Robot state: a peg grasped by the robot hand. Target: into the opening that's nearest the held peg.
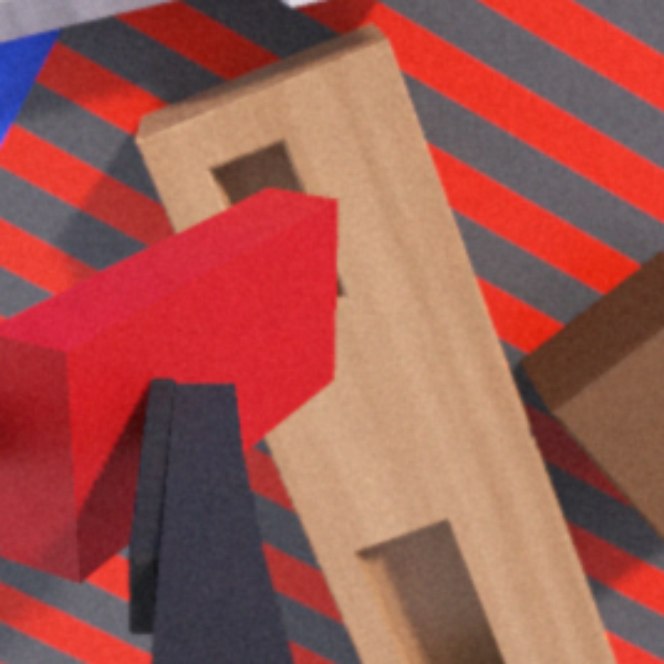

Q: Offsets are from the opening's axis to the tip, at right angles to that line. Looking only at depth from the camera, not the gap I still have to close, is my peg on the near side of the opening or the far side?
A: It's on the near side.
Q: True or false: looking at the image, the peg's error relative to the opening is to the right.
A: True
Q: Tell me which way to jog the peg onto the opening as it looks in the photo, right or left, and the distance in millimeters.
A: Left, 1.8 millimeters
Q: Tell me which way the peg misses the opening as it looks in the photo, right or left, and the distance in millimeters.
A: Right, 1.8 millimeters
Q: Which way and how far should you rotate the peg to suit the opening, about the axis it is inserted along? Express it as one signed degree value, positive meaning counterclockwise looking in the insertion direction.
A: +22°
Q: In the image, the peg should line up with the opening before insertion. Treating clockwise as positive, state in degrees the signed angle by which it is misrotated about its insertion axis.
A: +22°
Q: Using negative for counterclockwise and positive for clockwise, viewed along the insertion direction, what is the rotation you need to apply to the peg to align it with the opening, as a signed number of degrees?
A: -22°
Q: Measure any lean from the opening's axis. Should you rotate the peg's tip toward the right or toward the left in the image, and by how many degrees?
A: Toward the left, 31°
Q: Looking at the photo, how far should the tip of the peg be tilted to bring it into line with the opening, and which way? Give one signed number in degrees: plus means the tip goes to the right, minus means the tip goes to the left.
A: -31°
